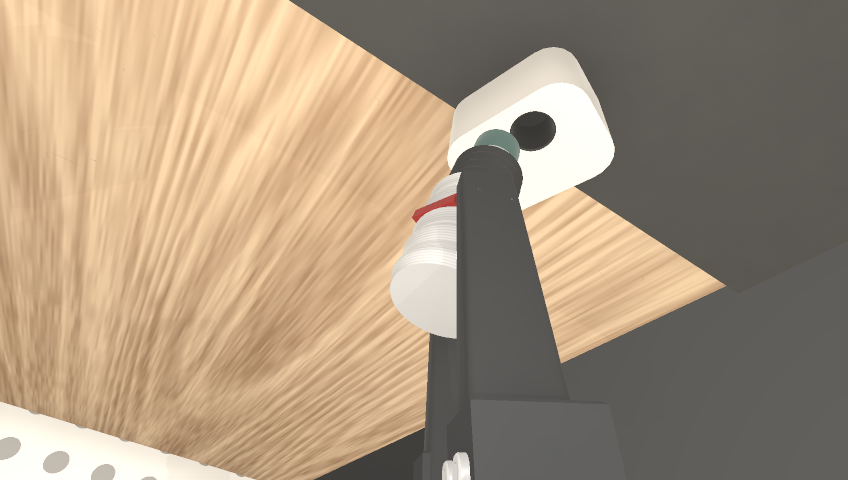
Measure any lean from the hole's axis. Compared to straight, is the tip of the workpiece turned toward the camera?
No
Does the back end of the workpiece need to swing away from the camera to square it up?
Yes
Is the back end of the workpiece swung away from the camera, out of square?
No
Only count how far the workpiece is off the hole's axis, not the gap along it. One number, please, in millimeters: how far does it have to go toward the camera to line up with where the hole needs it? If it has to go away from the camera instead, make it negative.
-6 mm
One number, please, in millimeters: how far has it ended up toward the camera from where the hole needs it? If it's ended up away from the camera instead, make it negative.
+6 mm
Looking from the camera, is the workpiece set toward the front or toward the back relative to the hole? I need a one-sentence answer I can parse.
It is set toward the front.
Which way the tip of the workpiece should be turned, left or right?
It should be turned to the left.
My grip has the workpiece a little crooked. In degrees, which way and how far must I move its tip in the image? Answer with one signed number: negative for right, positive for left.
10°
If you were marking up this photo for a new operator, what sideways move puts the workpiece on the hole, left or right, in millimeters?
Right, 12 mm
